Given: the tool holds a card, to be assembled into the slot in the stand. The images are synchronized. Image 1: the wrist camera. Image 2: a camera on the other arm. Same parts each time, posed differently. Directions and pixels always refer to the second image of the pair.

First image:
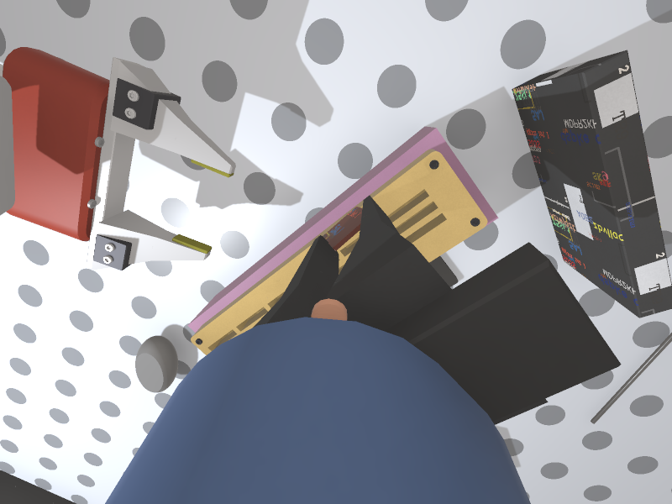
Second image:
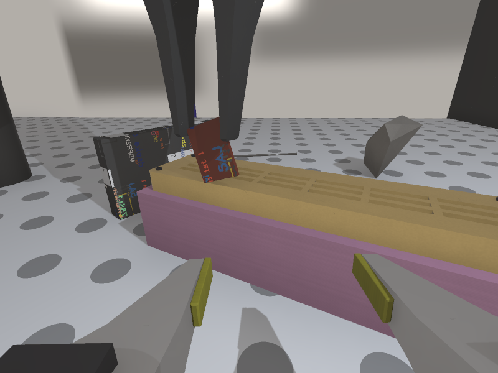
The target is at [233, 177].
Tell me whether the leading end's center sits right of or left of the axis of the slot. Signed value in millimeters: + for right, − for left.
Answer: -8
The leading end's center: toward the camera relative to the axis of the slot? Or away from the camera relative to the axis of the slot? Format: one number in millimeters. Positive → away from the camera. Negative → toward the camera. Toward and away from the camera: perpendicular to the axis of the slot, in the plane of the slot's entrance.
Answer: -14
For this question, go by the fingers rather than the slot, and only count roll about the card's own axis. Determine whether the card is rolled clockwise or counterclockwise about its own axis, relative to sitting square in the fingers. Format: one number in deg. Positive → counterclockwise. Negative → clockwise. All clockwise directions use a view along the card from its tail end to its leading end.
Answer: -2
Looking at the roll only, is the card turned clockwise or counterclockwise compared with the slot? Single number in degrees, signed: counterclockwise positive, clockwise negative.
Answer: 0
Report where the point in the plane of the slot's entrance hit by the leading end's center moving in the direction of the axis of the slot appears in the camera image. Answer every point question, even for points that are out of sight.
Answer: [221, 186]

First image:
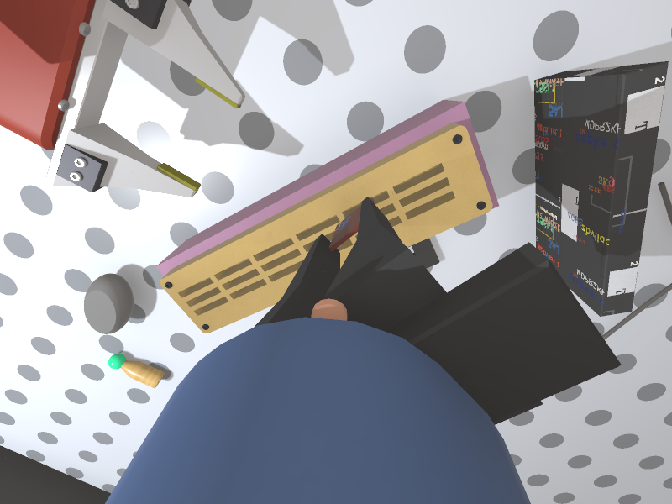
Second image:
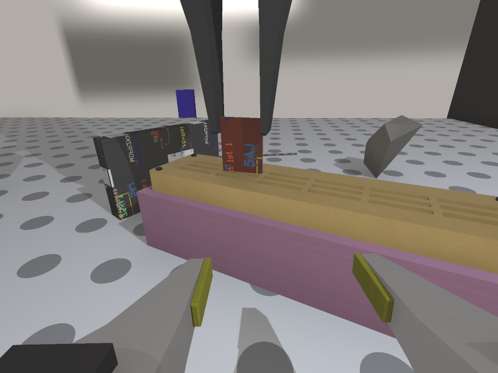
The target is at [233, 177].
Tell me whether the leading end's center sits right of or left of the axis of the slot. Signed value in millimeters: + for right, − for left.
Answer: 5
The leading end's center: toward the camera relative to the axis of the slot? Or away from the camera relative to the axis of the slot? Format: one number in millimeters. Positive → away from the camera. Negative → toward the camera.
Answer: -3
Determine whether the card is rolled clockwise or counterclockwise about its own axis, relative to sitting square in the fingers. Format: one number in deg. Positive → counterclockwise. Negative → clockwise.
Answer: 0
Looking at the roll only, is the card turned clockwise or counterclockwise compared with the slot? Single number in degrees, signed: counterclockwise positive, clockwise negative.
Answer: 13
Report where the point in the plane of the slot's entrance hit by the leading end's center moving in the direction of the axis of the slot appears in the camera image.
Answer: [242, 178]

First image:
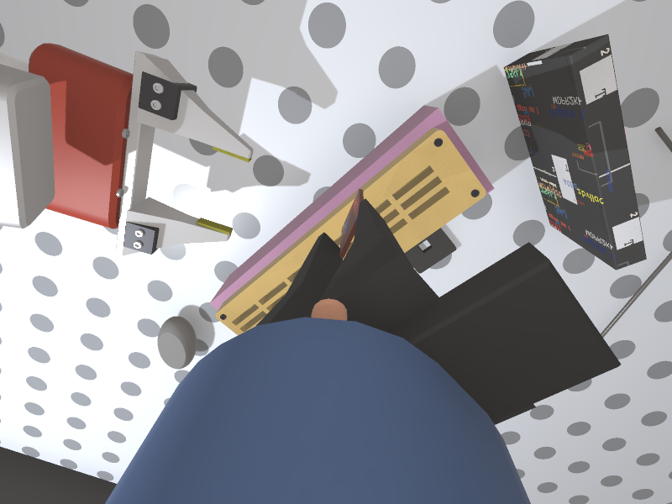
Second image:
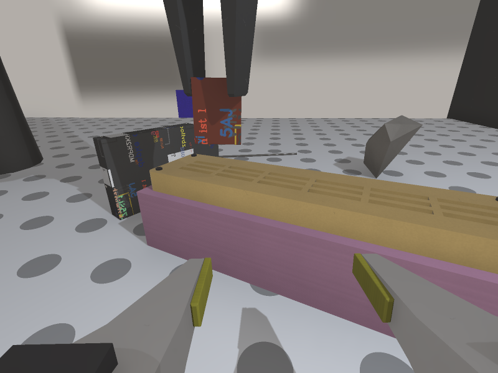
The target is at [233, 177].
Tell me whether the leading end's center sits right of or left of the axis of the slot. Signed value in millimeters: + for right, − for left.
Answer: -8
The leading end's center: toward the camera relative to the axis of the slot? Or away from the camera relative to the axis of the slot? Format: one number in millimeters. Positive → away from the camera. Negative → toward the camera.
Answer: -15
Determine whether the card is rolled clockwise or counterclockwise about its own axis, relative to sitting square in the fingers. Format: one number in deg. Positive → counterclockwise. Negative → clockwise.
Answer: 27
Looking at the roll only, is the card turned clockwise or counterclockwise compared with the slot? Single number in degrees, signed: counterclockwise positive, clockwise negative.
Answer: 27
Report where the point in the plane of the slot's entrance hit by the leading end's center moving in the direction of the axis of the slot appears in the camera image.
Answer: [220, 186]

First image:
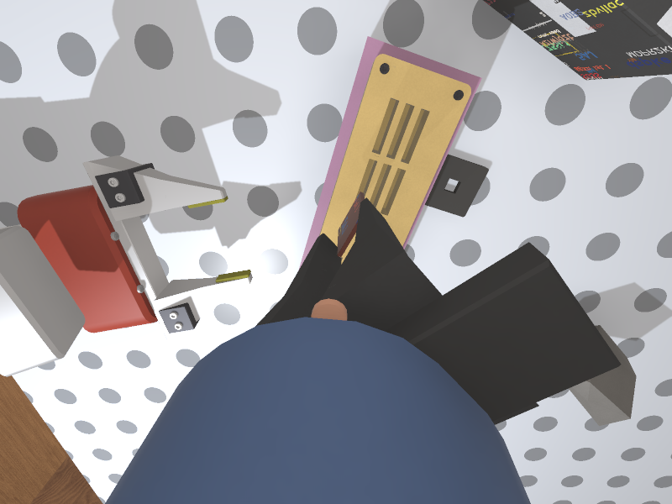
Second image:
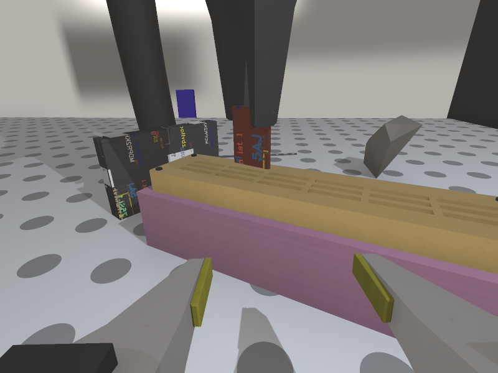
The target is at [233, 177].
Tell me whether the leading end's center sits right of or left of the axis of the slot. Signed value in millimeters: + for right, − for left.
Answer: 11
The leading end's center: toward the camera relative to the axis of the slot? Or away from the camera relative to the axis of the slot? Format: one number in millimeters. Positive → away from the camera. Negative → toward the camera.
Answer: -10
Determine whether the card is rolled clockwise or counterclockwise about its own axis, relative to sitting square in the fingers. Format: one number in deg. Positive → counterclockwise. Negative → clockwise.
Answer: 21
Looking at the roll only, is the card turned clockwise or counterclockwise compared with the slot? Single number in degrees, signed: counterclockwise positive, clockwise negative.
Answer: -10
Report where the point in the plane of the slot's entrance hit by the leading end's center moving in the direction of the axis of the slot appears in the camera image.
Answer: [251, 182]

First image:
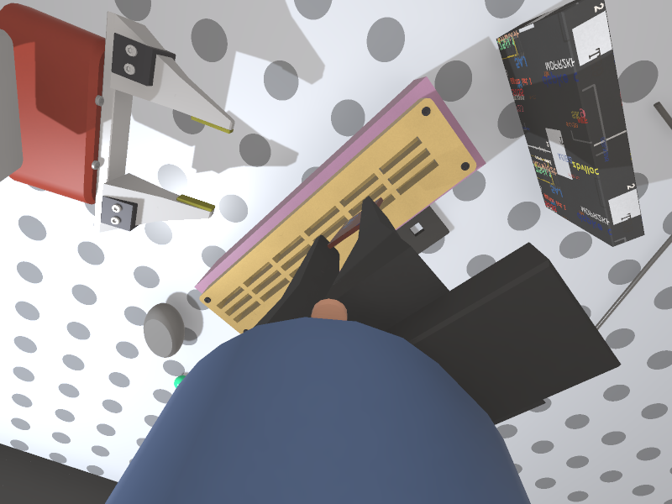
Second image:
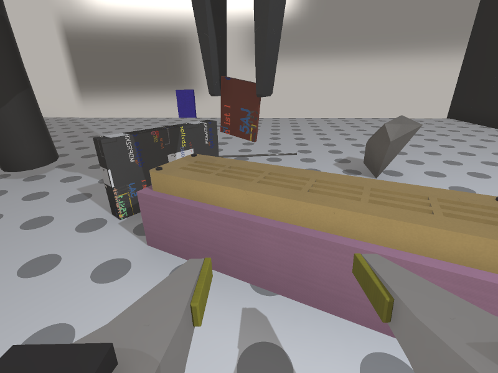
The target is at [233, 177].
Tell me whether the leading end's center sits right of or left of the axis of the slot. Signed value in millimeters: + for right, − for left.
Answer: 3
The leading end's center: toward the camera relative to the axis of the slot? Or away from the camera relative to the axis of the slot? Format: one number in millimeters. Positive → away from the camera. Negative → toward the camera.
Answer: 4
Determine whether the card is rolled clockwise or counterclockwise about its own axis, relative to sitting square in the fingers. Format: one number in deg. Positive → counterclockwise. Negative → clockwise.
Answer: -2
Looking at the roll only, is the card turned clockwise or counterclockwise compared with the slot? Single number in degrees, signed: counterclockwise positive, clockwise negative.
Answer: -1
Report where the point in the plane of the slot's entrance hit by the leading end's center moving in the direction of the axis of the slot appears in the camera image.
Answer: [239, 174]

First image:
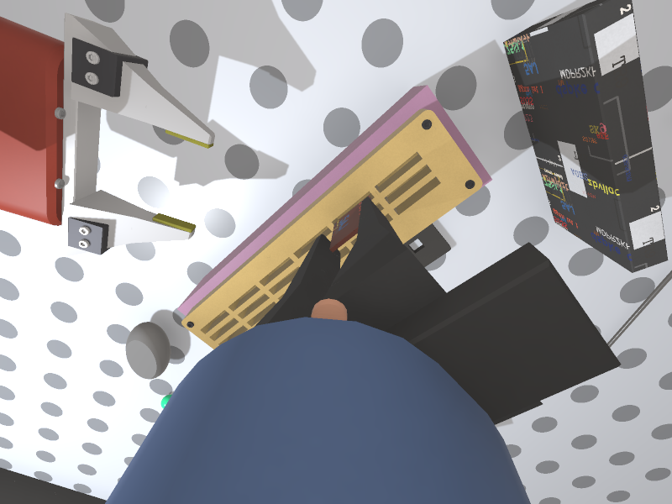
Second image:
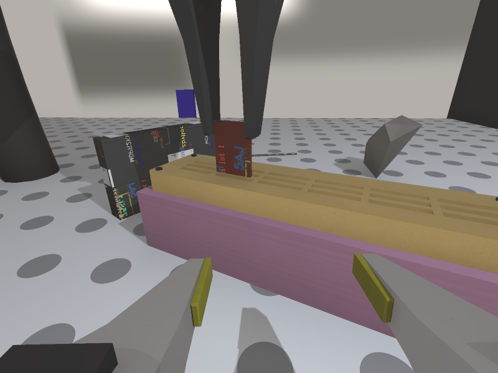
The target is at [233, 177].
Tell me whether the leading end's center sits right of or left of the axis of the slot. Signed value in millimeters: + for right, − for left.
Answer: 0
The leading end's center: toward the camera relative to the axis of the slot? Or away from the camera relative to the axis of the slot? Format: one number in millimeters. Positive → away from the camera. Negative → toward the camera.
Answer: 0
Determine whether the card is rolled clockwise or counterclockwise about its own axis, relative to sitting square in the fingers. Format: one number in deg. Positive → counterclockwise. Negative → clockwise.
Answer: 0
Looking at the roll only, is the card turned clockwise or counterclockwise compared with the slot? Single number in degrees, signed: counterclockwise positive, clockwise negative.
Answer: 0
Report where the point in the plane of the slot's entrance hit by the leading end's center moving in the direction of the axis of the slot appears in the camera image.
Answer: [233, 177]
